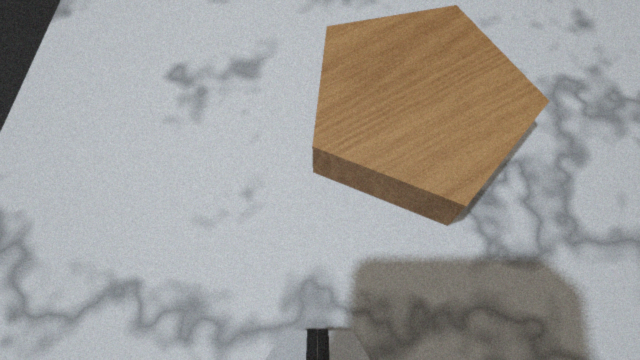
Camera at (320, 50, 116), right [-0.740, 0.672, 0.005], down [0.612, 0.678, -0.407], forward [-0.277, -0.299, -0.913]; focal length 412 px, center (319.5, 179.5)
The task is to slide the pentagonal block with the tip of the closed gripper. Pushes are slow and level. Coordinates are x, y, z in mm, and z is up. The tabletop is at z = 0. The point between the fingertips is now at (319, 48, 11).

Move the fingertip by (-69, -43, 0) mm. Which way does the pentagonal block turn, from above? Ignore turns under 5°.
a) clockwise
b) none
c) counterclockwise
a

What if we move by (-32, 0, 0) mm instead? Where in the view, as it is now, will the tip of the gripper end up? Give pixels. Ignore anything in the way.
(411, 260)

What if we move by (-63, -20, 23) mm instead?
(455, 94)
